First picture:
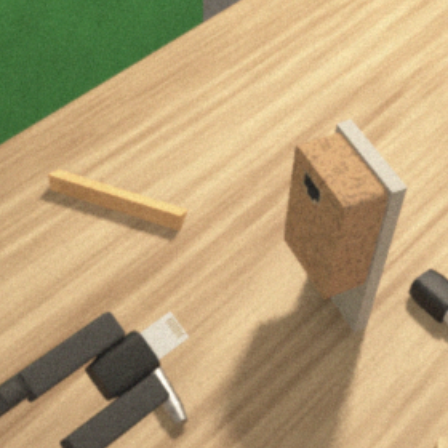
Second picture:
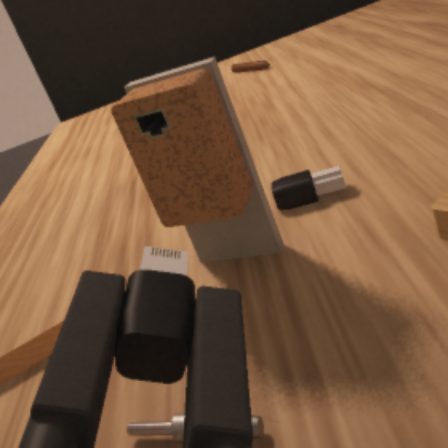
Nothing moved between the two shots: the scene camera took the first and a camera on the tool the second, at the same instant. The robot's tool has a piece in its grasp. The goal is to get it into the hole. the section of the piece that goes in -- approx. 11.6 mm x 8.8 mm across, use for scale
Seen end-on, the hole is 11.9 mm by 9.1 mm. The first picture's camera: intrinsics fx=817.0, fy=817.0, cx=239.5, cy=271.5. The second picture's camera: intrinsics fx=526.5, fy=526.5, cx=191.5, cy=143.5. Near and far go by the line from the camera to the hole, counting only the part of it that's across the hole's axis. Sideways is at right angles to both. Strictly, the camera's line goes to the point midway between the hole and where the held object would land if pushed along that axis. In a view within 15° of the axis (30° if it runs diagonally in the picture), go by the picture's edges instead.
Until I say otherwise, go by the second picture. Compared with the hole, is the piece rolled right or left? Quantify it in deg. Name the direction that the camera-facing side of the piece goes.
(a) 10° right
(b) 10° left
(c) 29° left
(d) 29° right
d

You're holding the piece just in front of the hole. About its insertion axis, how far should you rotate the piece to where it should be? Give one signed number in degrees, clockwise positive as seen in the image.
-29°
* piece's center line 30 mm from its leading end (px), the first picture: [112, 373]

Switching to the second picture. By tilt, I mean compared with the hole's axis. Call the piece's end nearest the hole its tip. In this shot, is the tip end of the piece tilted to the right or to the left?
It's tilted to the left.

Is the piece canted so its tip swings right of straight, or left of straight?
Left
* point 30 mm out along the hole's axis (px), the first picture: [244, 210]
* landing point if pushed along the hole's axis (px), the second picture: [230, 144]
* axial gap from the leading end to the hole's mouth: 70 mm
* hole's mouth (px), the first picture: [312, 187]

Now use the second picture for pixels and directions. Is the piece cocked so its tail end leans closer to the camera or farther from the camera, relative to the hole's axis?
closer

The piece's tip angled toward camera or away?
away
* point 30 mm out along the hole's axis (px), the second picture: [119, 156]
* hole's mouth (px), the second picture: [152, 122]

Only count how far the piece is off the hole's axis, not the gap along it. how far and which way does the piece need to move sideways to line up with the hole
30 mm left

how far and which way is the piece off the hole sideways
30 mm right
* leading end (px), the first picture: [177, 325]
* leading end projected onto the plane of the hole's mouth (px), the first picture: [342, 264]
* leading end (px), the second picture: [165, 258]

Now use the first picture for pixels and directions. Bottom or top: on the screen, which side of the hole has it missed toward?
bottom

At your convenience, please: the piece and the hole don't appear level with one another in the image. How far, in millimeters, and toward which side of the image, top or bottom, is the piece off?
Toward the bottom, 32 mm

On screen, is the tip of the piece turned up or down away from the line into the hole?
up

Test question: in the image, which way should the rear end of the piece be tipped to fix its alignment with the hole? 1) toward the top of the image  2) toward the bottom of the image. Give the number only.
1

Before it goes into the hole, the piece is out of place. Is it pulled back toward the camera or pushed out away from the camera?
Pulled back
